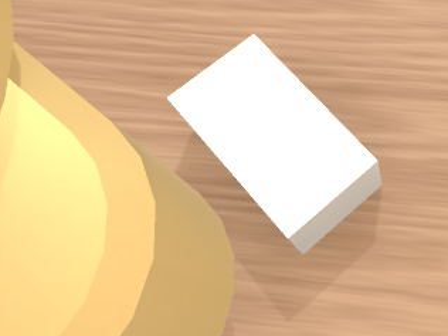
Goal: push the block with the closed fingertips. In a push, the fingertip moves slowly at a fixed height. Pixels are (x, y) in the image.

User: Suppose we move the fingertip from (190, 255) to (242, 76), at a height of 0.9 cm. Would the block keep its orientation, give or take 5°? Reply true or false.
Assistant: false
